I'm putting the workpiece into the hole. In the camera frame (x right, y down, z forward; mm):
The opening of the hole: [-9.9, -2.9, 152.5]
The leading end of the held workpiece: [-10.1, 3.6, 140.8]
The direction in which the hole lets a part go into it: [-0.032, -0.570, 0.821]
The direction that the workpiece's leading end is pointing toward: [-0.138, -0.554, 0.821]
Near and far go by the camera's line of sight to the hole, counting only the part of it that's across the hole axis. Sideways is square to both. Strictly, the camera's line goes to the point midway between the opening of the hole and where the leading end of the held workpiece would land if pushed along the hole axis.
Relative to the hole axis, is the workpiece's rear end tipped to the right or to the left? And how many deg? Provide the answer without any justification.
6° right

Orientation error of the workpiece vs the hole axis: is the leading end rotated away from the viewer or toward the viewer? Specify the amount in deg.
1° away

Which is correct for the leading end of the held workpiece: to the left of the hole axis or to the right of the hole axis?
left

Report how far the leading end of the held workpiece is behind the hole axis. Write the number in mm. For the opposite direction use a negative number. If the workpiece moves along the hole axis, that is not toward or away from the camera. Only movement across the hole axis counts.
-1.2
